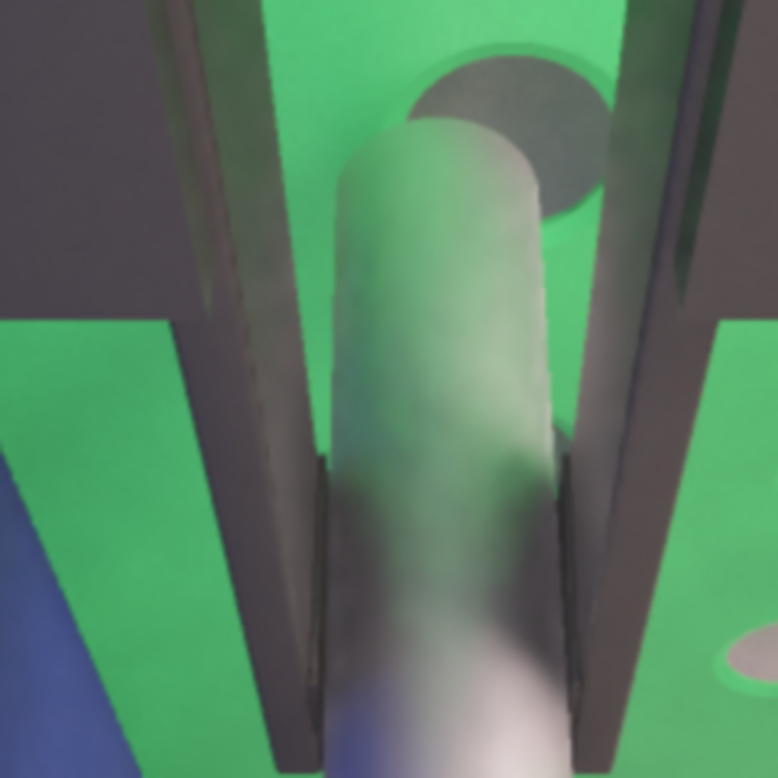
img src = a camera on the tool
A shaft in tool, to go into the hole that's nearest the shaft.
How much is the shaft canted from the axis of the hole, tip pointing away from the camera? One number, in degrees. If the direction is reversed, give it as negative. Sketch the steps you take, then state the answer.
If it were straight, the shaft would be seen about 43° from end-on
It's seen about 44° from end-on
Its back end leans 44 - 43 = 1° away from the camera, so its tip points towards the camera
=> -1

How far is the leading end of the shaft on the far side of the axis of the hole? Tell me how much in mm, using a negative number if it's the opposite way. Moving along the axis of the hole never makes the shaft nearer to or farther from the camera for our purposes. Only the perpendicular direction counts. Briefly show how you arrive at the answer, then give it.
Tip at (436, 202), hole at (508, 155)
Gap along the axis ≈ 3.0 mm
Pushed straight in, it lands at (436, 179)
Its miss has a component of 21.2 px away from the camera
Scale that way ≈ 8.45 px/mm
Offset = 21.2 / 8.45 = 2.5 mm
=> 2.5

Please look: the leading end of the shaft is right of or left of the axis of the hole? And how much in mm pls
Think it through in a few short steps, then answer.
Tip at (436, 202), hole at (508, 155)
Gap along the axis ≈ 3.0 mm
Pushed straight in, it lands at (436, 179)
Its miss has a component of 72.5 px left
Scale that way ≈ 10.51 px/mm
Offset = 72.5 / 10.51 = 6.9 mm
=> left, 6.9 mm

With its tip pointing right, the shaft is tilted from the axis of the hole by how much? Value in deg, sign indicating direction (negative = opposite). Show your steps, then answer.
Tip at (436, 202)
50 mm back along its center line: (445, 661)
If it were straight, that would be at (438, 658)
The difference has a component of 6.2 px right
At about 12.38 px/mm, that's 6.2 / 12.38 = 0.5 mm
Its back end leans asin(0.5 / 50) = 1° that way, so its tip points left
=> -1

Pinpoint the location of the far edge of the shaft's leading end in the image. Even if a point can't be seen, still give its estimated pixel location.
(440, 276)

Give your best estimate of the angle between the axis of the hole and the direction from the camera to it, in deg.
42°
